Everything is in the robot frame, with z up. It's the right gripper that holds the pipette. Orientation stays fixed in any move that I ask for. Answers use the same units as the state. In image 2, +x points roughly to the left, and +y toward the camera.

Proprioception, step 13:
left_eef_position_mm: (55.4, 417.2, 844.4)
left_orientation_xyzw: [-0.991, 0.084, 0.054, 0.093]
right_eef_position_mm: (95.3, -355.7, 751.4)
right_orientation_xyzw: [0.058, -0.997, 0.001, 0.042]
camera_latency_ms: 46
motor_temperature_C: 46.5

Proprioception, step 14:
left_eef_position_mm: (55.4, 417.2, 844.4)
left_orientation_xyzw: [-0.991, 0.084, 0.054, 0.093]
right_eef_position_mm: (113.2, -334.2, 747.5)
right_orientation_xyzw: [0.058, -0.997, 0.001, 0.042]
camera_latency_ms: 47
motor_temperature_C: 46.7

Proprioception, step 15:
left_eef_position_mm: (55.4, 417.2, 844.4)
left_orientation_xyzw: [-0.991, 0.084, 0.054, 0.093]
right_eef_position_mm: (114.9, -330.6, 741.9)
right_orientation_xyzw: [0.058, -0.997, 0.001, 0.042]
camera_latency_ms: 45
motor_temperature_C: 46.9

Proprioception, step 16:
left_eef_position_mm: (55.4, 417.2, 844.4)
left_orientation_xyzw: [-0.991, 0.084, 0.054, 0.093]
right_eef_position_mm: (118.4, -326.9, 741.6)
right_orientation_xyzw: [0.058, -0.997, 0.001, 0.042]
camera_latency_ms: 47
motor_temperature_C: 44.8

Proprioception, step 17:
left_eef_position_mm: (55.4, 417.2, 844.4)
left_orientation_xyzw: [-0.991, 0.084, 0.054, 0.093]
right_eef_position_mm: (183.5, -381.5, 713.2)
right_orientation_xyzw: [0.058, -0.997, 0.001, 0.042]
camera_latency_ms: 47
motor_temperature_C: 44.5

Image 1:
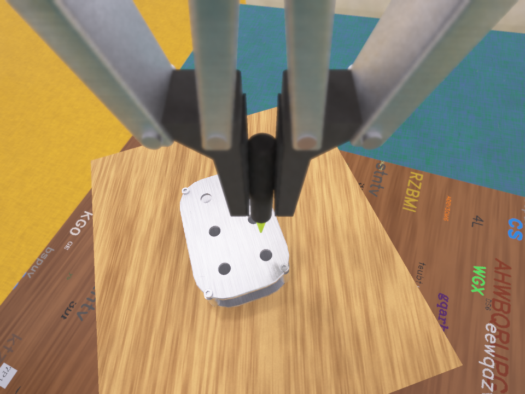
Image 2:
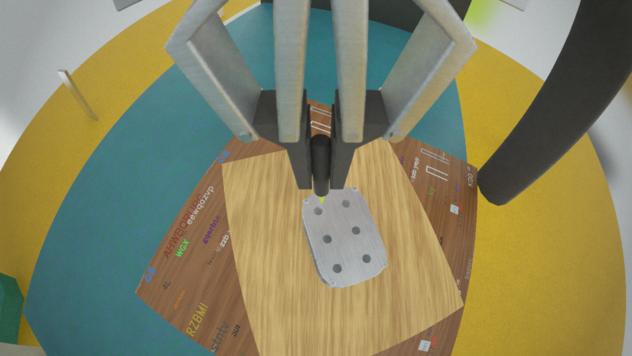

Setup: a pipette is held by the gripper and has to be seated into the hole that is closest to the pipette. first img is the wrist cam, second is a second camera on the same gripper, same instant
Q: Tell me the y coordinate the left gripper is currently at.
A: 417.2 mm
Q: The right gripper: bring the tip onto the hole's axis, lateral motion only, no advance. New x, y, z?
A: (184.5, -384.2, 713.2)
